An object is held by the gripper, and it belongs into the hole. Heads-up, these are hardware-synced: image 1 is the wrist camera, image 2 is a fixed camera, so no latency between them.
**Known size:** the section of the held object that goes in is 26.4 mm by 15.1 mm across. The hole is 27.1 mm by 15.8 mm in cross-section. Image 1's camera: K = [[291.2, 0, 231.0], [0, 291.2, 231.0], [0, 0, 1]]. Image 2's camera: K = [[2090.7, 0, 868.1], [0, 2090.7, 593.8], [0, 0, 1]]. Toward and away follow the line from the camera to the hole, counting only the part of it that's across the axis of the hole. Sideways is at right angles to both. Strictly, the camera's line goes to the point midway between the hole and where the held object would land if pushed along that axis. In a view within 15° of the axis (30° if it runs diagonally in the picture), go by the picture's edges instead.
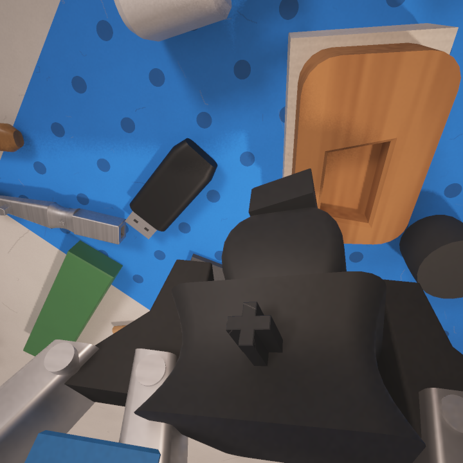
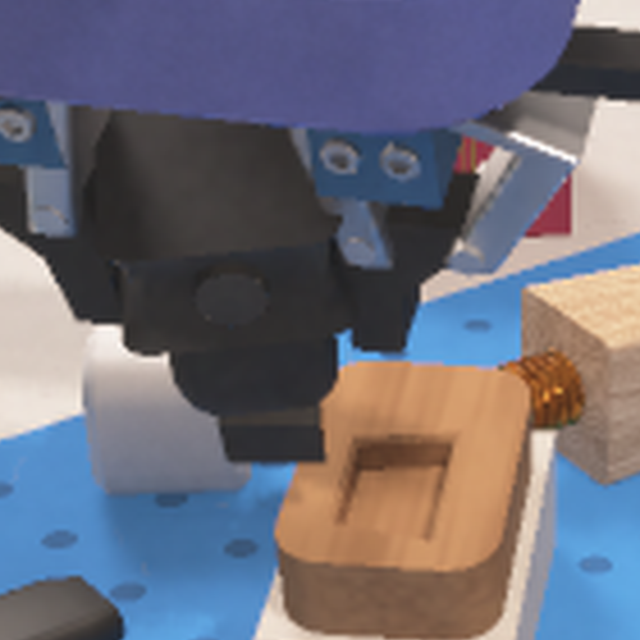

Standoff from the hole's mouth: 12.5 mm
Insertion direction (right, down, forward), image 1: [0.13, -0.61, 0.78]
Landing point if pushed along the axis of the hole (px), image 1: (287,187)
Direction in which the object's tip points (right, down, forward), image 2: [-0.06, 0.63, 0.78]
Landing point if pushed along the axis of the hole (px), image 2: (281,474)
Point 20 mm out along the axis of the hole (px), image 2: (386,382)
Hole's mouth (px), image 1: (351,187)

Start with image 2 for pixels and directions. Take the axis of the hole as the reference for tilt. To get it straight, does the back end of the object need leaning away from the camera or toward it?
Away from the camera

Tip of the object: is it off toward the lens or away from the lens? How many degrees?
Away from the lens, 10°
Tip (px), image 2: (273,413)

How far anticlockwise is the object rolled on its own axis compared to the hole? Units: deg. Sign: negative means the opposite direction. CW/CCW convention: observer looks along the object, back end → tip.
14
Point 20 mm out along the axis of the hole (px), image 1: (366,228)
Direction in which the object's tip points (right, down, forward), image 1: [0.13, -0.74, 0.66]
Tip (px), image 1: (289,210)

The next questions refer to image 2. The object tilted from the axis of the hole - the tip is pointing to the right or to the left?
Right

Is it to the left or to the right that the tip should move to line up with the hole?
Right

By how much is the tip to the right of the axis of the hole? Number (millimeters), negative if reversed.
-17.9
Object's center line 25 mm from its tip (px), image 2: (247,298)
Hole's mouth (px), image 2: (394,481)

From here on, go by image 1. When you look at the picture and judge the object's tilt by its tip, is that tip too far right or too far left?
The tip is too far right.

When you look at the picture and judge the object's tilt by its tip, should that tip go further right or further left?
The tip should go further left.
